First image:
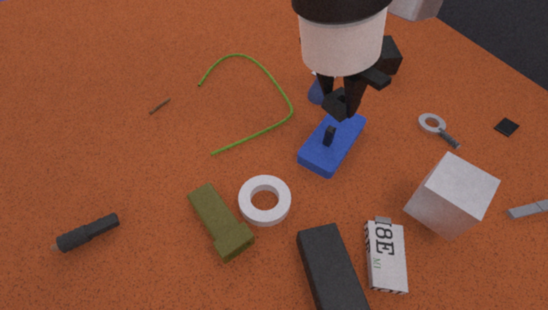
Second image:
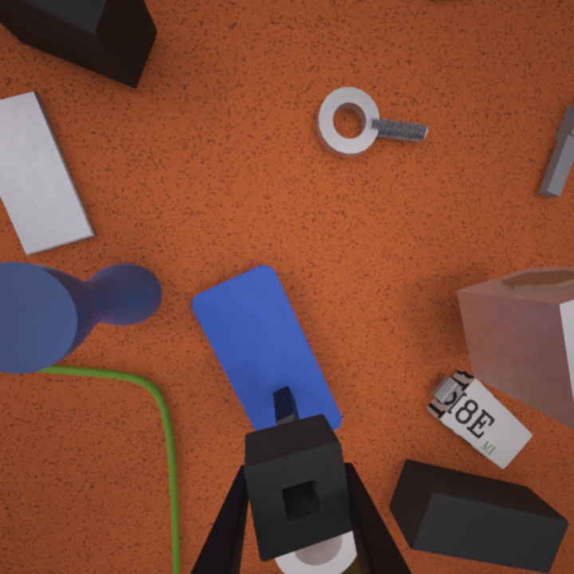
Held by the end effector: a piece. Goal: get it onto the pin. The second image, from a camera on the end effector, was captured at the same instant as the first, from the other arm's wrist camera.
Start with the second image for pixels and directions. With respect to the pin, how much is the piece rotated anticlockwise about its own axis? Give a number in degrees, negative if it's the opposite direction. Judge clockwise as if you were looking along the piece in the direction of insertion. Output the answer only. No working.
-16
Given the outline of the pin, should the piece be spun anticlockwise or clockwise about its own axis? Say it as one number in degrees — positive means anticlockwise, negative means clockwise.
16
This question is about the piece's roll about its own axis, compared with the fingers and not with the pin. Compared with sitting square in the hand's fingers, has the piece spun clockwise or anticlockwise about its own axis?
Anticlockwise
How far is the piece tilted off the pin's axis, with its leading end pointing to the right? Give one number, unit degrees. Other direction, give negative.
-4
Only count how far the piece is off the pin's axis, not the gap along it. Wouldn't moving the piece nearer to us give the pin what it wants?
No
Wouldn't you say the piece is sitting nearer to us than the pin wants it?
Yes
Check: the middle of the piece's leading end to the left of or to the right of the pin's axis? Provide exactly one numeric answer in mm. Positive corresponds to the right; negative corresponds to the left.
-1
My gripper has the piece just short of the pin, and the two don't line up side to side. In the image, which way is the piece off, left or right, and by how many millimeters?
Left, 1 mm
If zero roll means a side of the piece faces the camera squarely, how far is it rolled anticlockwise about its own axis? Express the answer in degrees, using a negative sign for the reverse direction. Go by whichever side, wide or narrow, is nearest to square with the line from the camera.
-4
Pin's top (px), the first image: x=331, y=127
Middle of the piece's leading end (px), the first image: x=338, y=109
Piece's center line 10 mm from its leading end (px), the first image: x=341, y=101
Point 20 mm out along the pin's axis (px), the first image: x=335, y=112
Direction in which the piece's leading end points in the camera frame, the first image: [-0.11, 0.58, 0.81]
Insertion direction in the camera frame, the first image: [-0.02, 0.60, 0.80]
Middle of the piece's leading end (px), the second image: x=291, y=461
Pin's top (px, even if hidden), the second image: x=289, y=429
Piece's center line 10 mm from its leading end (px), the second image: x=298, y=490
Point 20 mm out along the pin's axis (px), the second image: x=297, y=474
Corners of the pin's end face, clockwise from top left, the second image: x=281, y=426, x=292, y=421, x=297, y=431, x=286, y=437
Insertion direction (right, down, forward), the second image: [-0.10, -0.09, 0.99]
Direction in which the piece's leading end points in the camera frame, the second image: [-0.17, -0.03, 0.99]
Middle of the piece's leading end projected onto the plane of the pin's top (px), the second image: x=285, y=418
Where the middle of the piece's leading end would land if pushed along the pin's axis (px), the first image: x=334, y=124
